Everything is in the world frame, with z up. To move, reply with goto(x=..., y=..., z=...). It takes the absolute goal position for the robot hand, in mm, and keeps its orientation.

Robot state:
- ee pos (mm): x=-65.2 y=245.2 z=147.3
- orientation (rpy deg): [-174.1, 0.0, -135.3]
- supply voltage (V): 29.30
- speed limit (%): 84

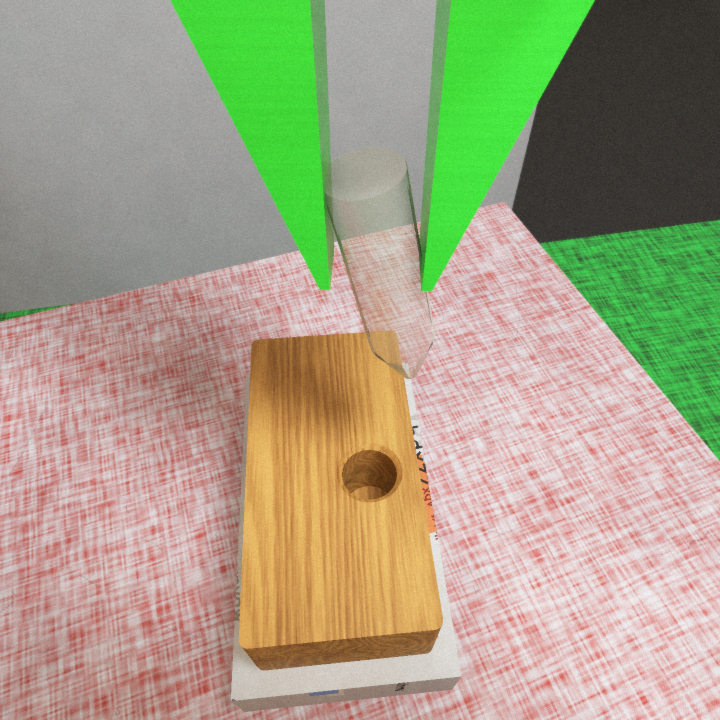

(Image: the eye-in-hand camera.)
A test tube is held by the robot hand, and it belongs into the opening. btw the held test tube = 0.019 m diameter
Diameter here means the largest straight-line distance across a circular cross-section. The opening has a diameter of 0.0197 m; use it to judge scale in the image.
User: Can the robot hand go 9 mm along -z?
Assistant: goto(x=-65.2, y=245.2, z=138.3)
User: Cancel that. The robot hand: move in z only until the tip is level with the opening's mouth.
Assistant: goto(x=-65.2, y=245.2, z=103.4)
